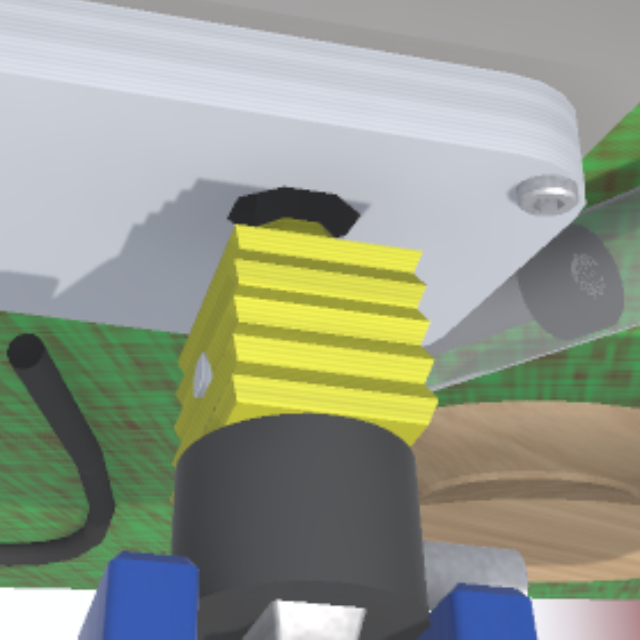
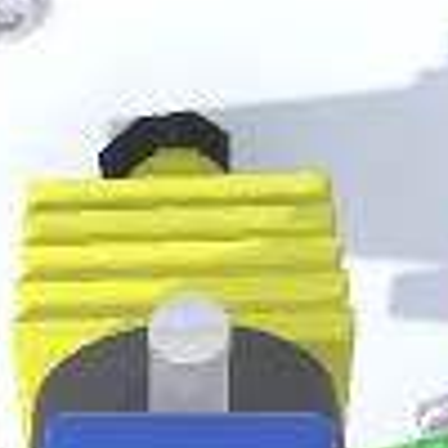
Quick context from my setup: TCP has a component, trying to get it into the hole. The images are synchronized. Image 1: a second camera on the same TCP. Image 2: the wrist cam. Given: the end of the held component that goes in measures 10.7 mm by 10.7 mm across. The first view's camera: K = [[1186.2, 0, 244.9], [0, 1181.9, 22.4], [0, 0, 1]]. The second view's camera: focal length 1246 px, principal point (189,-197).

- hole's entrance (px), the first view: (293,216)
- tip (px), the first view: (290,242)
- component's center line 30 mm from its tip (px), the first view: (295,547)
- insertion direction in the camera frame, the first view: [0.05, -0.82, 0.56]
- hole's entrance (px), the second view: (165,163)
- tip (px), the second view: (177,182)
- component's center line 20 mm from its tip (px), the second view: (184,368)
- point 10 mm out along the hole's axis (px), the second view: (185,244)
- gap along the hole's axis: 2.6 mm
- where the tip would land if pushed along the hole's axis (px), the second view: (172,162)
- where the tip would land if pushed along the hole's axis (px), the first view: (291,219)
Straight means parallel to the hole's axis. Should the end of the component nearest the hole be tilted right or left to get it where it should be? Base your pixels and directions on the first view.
right
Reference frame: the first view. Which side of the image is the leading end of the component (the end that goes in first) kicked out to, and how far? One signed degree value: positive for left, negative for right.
2.2°
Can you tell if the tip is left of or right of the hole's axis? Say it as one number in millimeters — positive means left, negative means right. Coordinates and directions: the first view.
0.2
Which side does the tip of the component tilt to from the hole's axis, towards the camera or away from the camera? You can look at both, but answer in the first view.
away
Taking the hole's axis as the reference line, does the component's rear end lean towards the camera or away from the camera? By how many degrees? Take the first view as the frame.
towards, 8.9°
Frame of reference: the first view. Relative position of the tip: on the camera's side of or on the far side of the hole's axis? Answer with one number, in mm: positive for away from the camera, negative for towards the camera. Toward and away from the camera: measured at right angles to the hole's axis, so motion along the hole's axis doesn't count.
0.6
